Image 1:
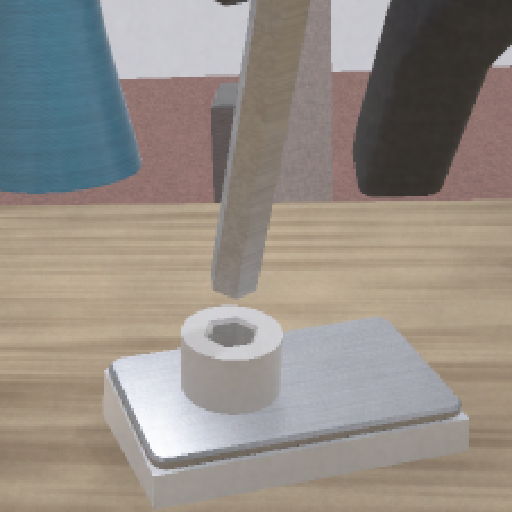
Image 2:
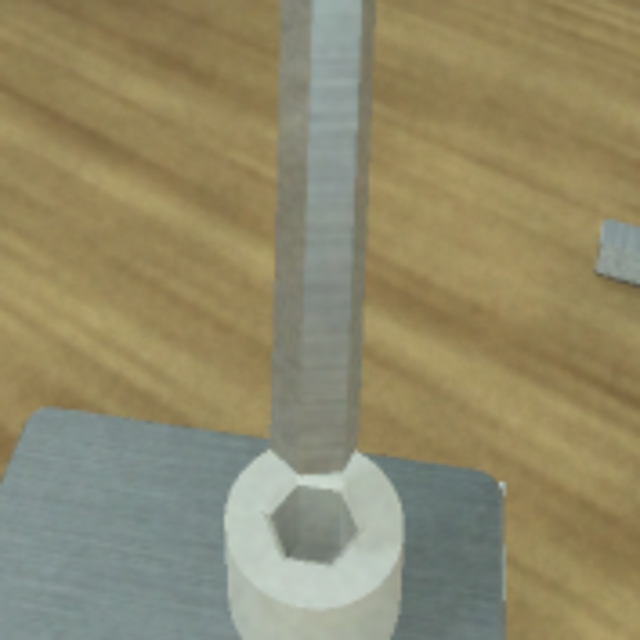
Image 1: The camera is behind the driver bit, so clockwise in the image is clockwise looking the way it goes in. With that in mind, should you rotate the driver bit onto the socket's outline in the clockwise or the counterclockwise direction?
Rotate it in the clockwise direction.

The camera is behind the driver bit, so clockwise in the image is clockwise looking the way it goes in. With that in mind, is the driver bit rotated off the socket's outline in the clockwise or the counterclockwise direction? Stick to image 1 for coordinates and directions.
It's rotated off in the counterclockwise direction.

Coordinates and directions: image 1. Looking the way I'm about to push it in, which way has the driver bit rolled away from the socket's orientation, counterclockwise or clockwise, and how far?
Counterclockwise, 17°.

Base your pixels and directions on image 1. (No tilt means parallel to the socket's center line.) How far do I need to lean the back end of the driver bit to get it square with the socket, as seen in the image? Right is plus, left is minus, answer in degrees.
-6°

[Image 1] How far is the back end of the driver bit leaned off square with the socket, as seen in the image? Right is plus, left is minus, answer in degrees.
6°

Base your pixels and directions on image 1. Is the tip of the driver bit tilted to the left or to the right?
The tip is tilted to the left.

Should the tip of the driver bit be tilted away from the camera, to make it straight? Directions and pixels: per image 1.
No
